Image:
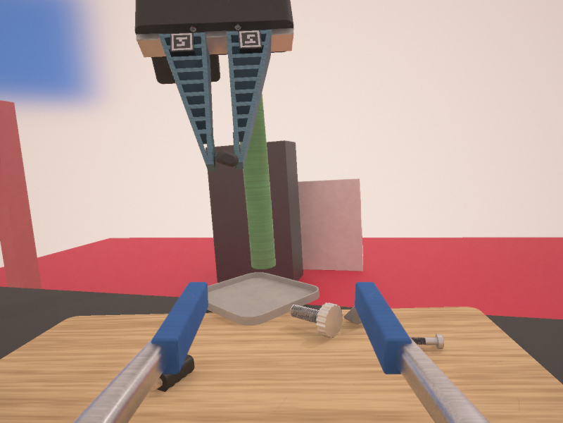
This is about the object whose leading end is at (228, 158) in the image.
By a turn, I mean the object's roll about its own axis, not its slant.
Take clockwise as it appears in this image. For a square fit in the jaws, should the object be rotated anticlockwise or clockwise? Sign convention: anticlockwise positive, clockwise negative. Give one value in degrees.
23
